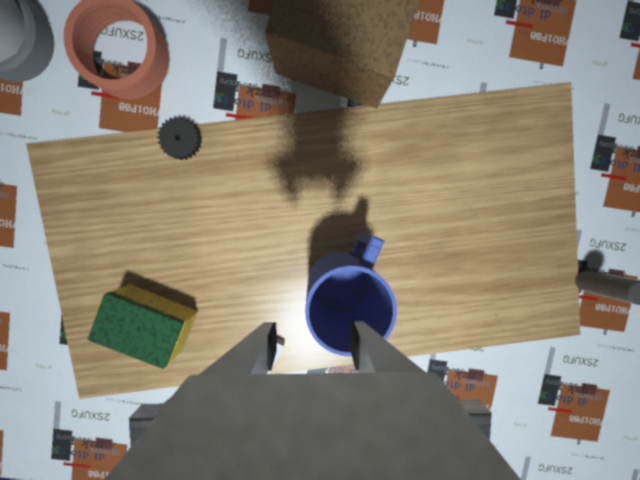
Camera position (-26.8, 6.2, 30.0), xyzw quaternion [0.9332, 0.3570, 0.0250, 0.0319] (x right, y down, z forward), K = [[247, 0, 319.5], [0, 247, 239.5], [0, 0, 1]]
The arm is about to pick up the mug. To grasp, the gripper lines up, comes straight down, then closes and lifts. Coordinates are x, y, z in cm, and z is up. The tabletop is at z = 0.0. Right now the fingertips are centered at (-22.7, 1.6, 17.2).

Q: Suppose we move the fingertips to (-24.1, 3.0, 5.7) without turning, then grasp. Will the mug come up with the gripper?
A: No.
